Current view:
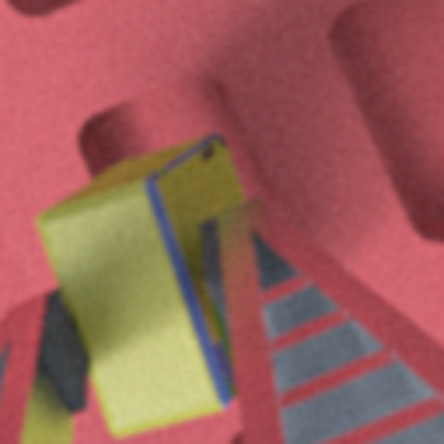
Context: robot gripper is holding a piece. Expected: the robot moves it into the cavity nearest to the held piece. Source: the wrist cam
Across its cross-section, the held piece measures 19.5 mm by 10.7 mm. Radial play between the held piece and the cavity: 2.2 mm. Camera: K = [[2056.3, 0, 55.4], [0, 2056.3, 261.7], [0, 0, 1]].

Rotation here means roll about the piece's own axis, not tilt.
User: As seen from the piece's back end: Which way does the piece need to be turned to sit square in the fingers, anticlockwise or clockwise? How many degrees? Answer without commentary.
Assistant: 6° anticlockwise

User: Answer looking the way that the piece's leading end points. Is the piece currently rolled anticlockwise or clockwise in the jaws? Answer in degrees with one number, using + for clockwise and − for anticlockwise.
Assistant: 6

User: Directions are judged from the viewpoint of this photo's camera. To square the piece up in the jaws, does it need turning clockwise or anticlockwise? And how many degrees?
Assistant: 6° anticlockwise

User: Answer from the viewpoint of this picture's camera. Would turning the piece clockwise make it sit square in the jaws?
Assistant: No
